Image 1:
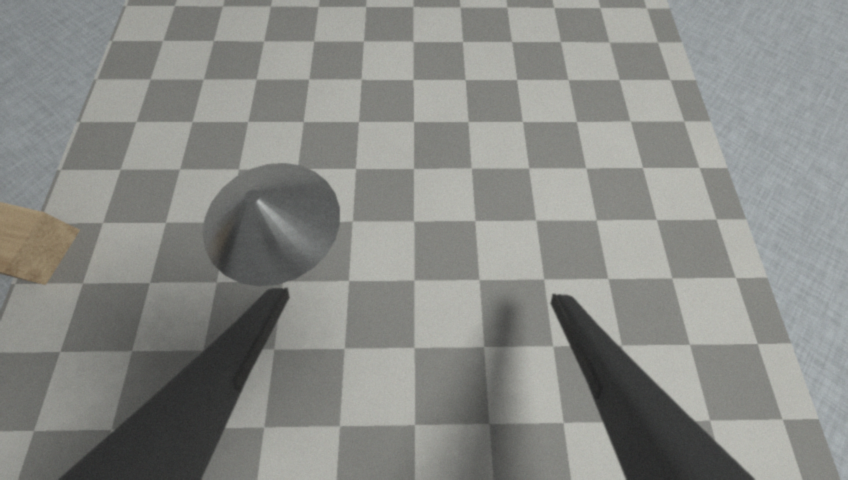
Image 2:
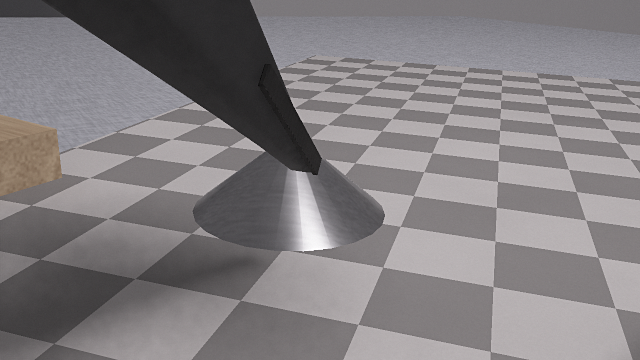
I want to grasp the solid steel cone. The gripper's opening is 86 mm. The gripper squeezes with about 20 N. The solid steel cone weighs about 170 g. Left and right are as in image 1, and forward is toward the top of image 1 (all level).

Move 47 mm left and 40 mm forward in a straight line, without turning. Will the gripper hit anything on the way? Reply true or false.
false
